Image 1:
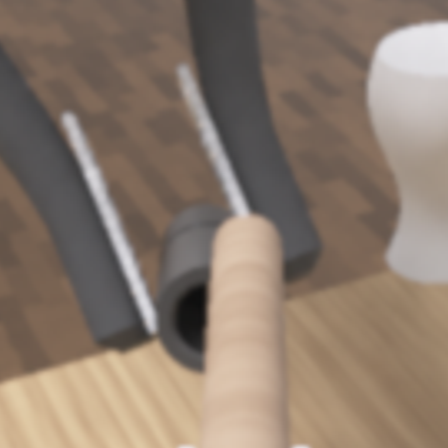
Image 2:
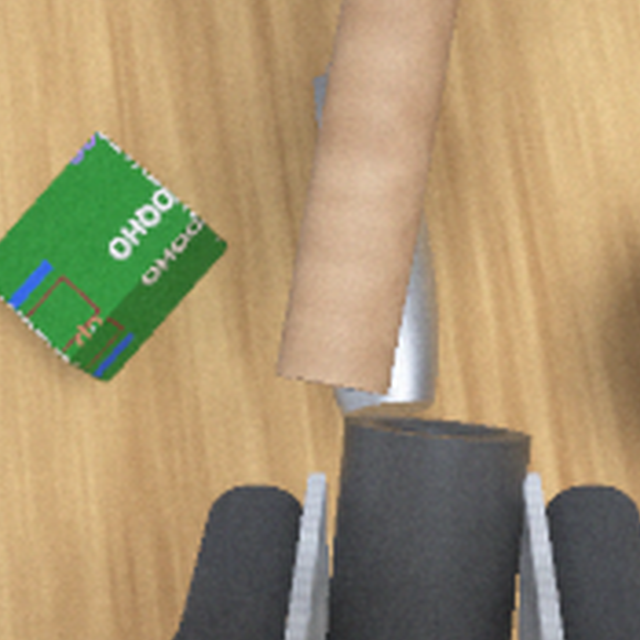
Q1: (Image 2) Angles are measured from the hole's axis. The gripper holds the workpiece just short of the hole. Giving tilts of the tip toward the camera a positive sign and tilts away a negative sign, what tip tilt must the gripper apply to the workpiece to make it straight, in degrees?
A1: -5.4°

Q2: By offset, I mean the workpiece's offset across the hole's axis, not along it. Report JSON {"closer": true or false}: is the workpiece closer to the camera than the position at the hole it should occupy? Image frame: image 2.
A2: {"closer": true}

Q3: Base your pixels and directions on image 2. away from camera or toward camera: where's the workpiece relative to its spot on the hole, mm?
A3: toward camera, 7 mm

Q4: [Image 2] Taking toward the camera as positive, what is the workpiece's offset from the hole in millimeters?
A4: 7 mm

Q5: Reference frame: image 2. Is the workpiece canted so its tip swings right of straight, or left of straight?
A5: Left

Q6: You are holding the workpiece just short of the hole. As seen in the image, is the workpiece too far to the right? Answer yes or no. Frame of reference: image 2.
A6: No

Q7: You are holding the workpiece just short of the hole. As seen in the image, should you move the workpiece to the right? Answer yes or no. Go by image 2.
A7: Yes

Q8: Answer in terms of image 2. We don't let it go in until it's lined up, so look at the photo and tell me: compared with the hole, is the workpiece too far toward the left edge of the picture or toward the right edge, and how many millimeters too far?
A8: Toward the left edge, 8 mm
